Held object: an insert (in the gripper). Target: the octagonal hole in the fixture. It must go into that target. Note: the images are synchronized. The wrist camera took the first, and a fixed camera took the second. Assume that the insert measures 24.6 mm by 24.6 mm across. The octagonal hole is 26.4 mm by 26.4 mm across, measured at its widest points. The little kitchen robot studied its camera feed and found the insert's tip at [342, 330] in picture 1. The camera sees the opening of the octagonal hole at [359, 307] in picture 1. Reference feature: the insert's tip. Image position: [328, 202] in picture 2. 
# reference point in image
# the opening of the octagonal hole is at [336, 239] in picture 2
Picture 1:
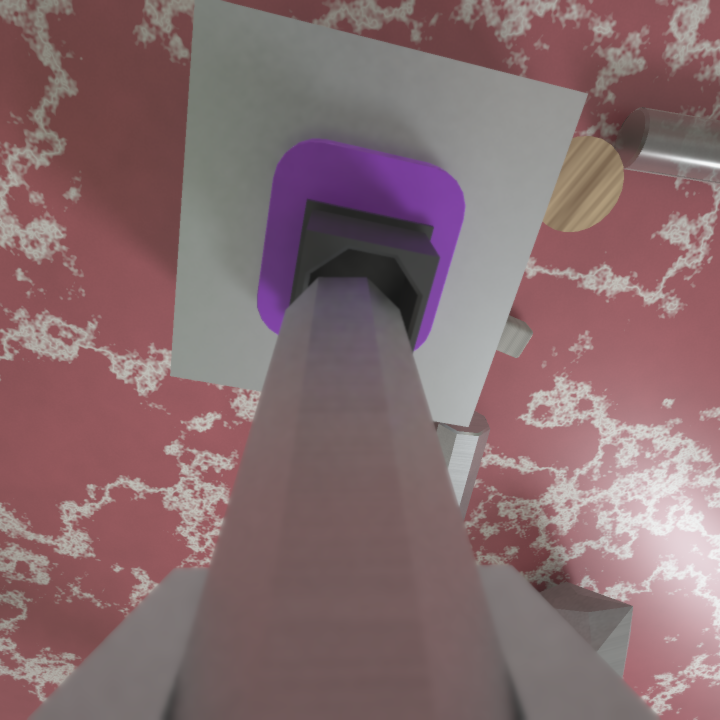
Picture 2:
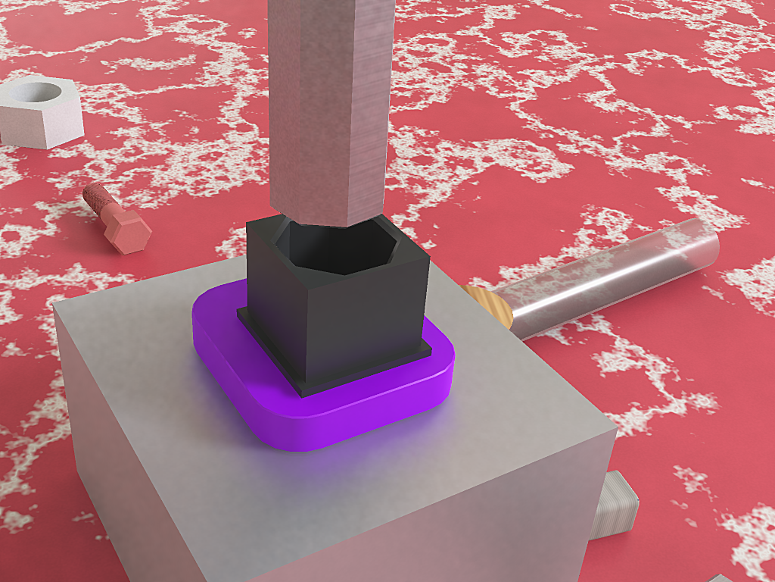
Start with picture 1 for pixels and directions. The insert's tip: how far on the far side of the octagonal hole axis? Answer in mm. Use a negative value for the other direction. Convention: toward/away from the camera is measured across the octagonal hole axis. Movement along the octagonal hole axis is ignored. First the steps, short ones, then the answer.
Picture 1: tip at [342, 330], octagonal hole at [359, 307]
Picture 2: tip at [328, 202], octagonal hole at [336, 239]
Let g be the gap along the axis, d the offset away from picture 1's camera, and s the offset to the right in picture 1
s ≈ -4.1 mm
In picture 1 it looks 4.8 mm out along the axis: 0.35 g + 0.94 d + 0.04 s = 4.8
In picture 2 it looks 8.0 mm out along the axis: 0.86 g - 0.37 d + 0.36 s = 8.0
Solving: g = 11.5 mm, d = 1.0 mm
Final answer: 1.0

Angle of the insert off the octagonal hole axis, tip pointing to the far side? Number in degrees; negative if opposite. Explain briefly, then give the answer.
If it were straight, the insert would be seen about 23° from end-on
It's seen about 21° from end-on
Its tail end leans 23 - 21 = 2° to the near side, so its tip points to the far side
Final answer: 2
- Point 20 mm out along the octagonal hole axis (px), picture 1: [362, 340]
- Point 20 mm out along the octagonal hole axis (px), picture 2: [340, 161]
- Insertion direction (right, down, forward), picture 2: [-0.07, 0.82, 0.56]
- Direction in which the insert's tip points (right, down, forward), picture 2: [-0.05, 0.84, 0.54]
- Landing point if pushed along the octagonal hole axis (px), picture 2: [326, 246]
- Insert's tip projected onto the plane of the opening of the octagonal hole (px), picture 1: [343, 311]
